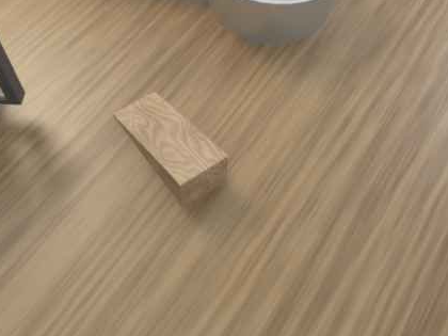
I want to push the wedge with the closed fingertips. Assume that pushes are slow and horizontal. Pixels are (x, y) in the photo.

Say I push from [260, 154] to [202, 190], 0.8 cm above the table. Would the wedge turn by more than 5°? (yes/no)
yes
